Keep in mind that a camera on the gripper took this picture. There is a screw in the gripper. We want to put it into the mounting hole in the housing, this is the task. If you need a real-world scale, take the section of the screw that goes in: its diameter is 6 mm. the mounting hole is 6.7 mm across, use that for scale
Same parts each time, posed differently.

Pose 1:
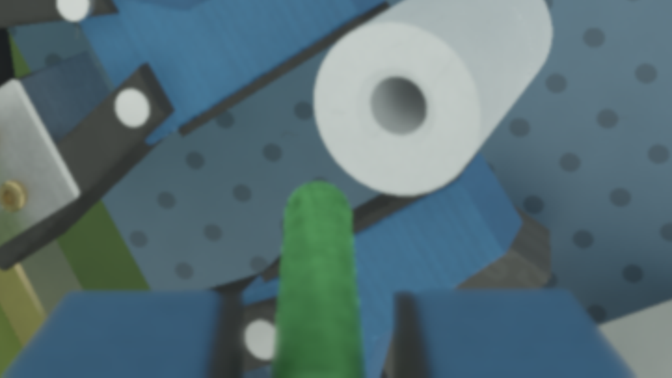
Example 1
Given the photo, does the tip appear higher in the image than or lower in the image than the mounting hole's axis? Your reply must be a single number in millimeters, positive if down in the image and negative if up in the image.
2.6
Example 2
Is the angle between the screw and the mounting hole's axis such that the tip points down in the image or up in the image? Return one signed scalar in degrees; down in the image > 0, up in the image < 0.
2.2
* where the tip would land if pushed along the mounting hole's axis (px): (400, 132)

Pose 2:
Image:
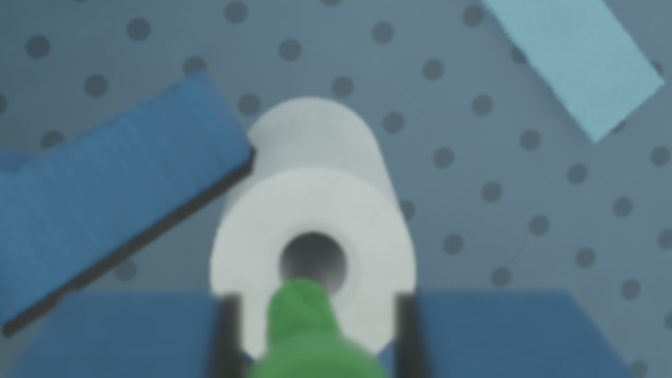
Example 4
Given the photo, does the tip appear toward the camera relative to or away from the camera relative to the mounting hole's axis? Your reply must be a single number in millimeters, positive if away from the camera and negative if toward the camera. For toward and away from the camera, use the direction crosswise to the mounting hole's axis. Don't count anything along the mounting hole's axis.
2.0
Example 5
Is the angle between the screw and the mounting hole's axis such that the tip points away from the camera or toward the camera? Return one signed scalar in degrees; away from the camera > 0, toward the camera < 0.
10.0
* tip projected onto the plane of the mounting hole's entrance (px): (299, 293)

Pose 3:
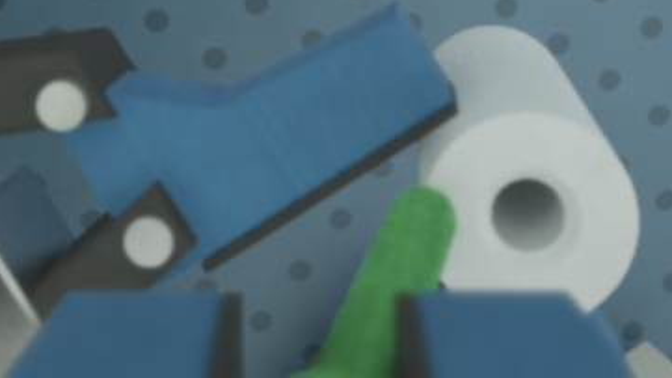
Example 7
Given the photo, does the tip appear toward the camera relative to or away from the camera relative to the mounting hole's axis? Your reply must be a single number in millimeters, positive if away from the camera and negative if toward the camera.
-1.8
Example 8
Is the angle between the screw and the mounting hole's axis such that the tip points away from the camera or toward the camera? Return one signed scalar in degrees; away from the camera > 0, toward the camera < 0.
1.6
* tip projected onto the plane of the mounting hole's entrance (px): (423, 214)

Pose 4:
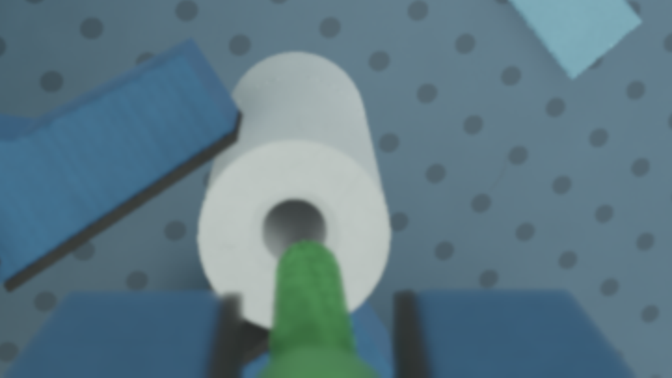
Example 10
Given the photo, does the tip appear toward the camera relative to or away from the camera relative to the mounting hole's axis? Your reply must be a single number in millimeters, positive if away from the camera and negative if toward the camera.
-0.9
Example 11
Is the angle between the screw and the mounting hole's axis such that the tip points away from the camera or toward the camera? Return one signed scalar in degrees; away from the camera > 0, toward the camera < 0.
9.3
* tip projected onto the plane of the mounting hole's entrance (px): (307, 226)

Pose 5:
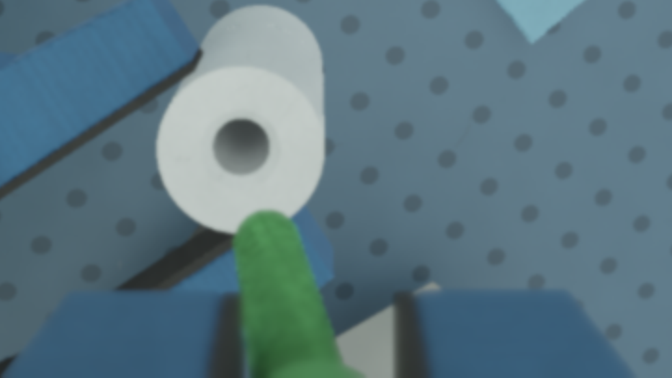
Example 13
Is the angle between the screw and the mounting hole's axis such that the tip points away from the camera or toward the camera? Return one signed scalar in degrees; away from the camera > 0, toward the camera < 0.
5.3
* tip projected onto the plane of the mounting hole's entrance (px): (277, 149)

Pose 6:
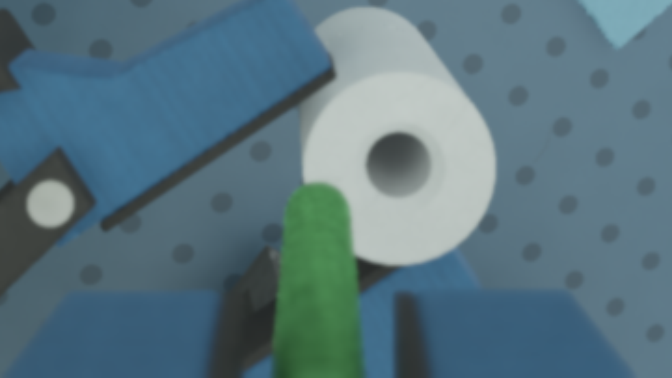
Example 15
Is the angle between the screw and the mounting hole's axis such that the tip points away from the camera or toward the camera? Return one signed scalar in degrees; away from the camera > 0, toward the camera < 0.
-0.3
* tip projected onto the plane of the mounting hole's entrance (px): (314, 177)

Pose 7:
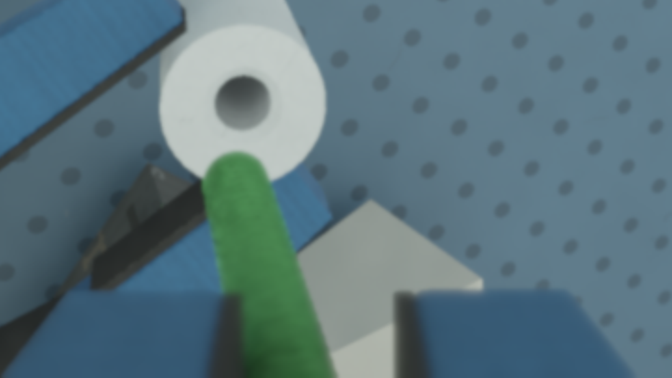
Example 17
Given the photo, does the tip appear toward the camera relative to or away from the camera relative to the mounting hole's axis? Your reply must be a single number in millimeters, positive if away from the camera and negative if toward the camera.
-3.4
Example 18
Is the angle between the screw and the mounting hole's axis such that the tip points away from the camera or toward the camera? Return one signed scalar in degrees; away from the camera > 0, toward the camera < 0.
-1.6
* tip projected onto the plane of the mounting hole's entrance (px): (217, 82)

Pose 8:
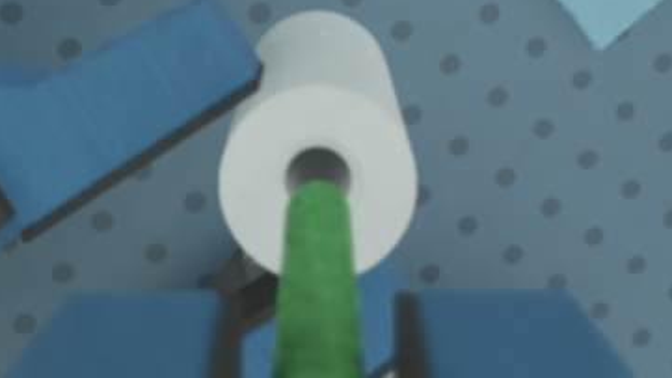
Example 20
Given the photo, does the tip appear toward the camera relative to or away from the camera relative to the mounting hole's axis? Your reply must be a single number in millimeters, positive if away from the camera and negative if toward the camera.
0.0
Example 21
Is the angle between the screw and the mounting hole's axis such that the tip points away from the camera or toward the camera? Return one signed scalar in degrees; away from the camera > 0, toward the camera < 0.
0.0
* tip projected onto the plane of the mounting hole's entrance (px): (317, 184)
